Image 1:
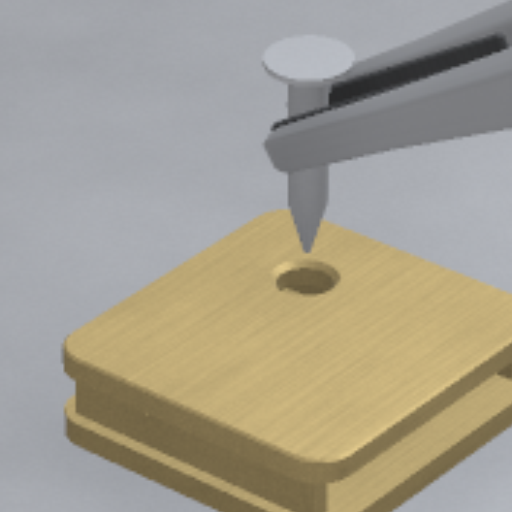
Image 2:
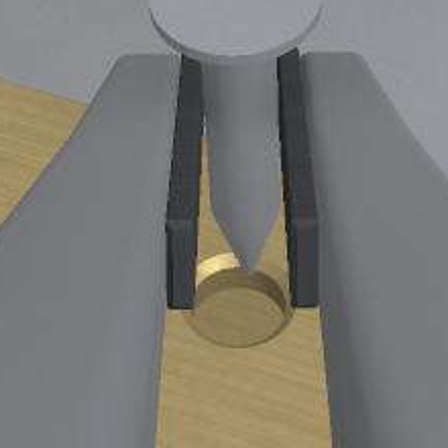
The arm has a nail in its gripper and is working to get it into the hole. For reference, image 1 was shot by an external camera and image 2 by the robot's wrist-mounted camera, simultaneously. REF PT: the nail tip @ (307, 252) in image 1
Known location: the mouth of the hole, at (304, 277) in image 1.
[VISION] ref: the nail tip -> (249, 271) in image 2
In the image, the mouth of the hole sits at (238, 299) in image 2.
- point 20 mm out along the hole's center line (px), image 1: (305, 158)
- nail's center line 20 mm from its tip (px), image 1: (308, 134)
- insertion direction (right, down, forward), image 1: [0.05, 0.86, 0.51]
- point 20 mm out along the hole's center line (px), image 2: (236, 141)
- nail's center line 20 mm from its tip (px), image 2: (241, 110)
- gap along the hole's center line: 3.8 mm
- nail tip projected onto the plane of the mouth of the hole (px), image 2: (249, 299)
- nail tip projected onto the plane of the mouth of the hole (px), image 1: (307, 274)
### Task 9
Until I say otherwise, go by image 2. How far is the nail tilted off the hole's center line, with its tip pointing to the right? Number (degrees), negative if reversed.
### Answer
2
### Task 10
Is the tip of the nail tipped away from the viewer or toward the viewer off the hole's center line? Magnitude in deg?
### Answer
1 degree away
